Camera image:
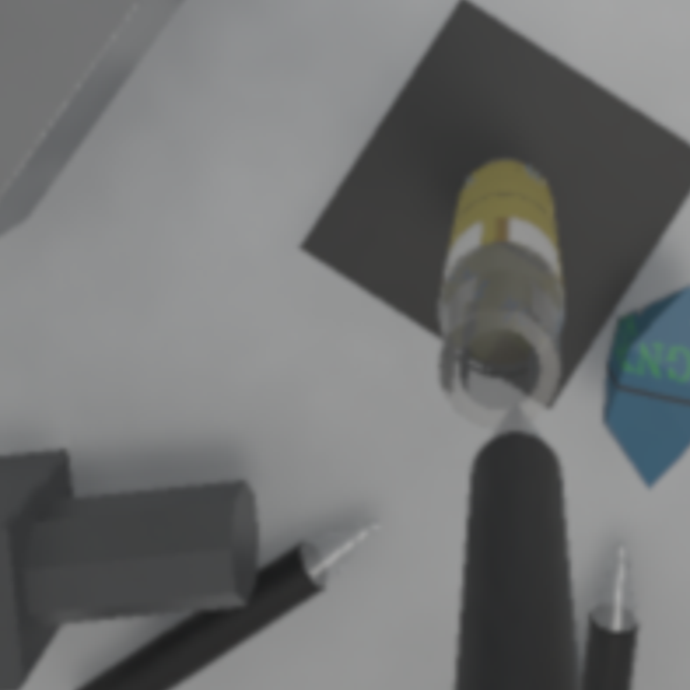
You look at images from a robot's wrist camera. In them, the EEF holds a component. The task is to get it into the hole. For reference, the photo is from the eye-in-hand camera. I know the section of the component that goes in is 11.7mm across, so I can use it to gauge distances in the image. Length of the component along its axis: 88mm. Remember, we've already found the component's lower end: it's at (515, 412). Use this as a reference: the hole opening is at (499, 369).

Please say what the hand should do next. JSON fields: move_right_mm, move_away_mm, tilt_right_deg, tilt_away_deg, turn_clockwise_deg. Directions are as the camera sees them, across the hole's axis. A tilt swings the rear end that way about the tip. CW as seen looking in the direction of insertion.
{"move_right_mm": -2.7, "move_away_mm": -3.4, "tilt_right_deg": 0, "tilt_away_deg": -1, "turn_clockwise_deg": 0}
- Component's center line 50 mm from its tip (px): (517, 615)
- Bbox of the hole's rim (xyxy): [458, 328, 540, 410]
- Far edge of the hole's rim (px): (498, 410)
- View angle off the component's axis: 24 degrees
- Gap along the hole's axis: 8.3 mm
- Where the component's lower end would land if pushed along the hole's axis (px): (516, 390)
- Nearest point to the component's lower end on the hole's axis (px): (498, 390)
